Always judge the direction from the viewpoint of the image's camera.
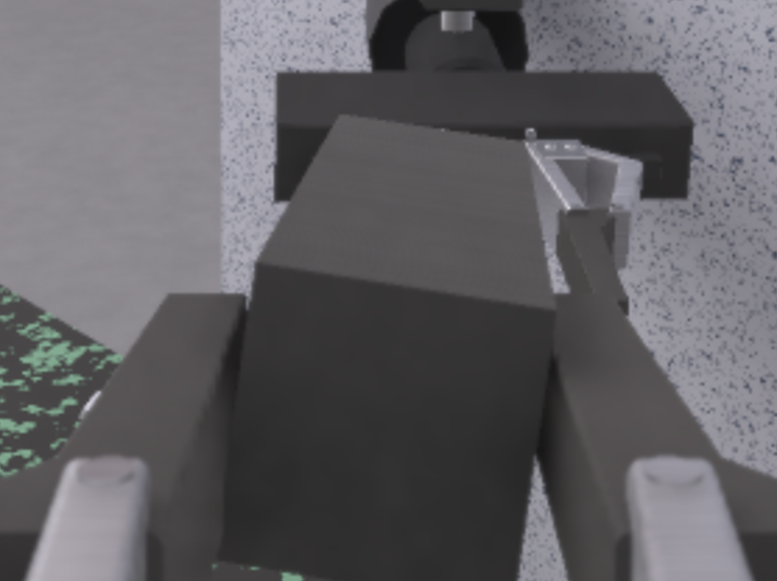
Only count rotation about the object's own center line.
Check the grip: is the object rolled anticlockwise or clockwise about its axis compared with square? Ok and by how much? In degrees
clockwise, 8 deg
